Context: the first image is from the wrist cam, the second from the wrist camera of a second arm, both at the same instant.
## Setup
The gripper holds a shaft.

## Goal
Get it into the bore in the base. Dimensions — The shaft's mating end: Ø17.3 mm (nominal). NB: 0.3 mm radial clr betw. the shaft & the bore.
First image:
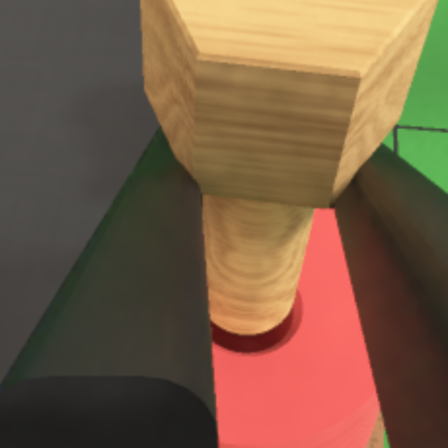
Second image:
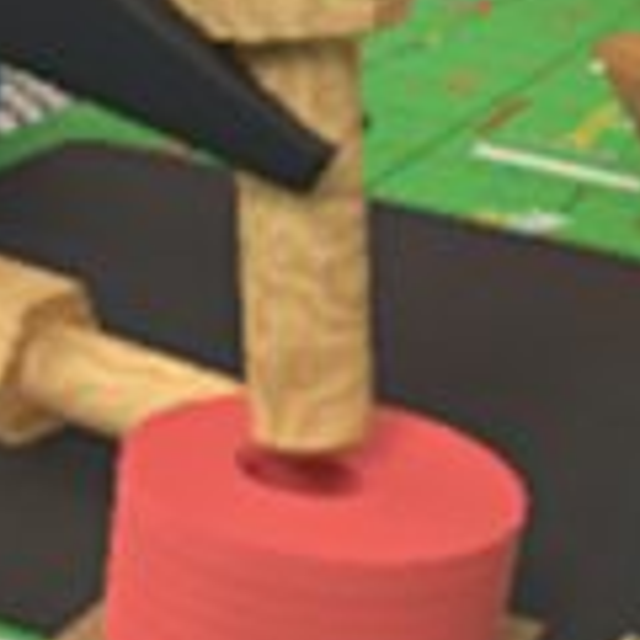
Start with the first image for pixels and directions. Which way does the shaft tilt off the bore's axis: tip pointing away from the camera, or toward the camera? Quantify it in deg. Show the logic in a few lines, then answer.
Tip at (245, 291)
50 mm back along its center line: (265, 143)
If it were straight, that would be at (267, 94)
The difference has a component of 45.5 px toward the camera
At about 5.22 px/mm, that's 45.5 / 5.22 = 8.7 mm
Its top leans asin(8.7 / 50) = 10° that way, so its tip points away from the camera
=> 10° away
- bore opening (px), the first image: (244, 304)
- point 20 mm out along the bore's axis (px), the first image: (251, 237)
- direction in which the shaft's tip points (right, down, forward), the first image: [0.00, 0.56, 0.83]
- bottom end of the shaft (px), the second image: (311, 441)
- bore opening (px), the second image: (306, 467)
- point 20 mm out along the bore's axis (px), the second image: (325, 336)
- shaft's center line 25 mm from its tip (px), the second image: (304, 271)
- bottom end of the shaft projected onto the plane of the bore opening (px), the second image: (307, 466)
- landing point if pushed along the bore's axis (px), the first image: (243, 304)
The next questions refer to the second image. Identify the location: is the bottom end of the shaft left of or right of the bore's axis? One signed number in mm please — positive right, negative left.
0.1
